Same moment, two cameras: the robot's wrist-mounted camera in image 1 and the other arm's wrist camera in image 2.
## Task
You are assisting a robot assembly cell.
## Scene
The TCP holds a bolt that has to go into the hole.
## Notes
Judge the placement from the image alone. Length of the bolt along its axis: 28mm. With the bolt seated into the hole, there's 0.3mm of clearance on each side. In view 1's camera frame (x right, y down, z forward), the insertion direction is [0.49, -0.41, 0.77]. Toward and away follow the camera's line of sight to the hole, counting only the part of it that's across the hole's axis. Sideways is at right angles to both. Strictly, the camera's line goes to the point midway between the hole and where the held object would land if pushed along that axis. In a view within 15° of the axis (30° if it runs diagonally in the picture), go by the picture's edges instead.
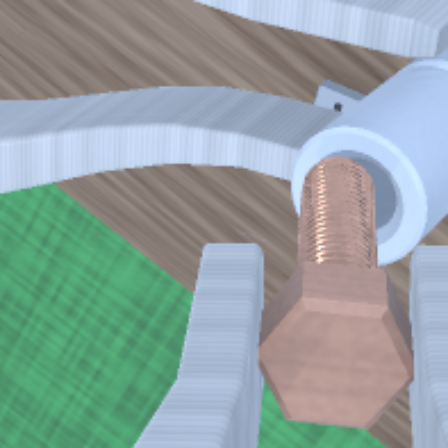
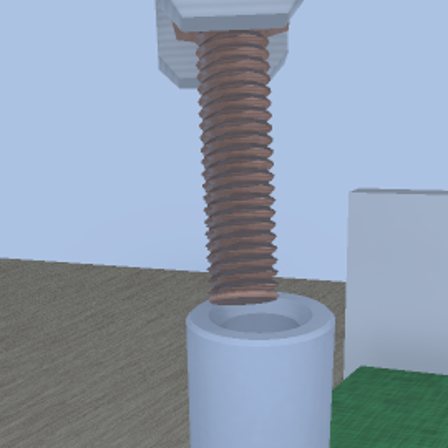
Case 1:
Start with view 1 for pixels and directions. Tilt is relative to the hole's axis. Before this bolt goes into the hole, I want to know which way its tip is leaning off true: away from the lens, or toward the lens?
Away from the lens
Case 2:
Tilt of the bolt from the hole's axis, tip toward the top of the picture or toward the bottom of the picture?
up
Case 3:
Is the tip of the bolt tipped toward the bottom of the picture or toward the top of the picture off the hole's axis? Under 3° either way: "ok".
up
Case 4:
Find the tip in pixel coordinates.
[337, 188]
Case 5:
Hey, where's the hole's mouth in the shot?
[354, 199]
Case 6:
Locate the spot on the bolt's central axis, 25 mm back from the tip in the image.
[336, 348]
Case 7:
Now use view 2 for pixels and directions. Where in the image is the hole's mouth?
[260, 314]
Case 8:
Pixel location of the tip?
[243, 301]
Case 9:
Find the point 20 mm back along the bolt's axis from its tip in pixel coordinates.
[232, 50]
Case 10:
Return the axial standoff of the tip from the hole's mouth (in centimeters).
0.15 cm
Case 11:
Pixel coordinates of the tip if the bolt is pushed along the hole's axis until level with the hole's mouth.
[243, 318]
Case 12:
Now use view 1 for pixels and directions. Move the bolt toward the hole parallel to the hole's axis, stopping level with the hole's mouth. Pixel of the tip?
[345, 181]
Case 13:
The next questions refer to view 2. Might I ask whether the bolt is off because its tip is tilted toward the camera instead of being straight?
Yes
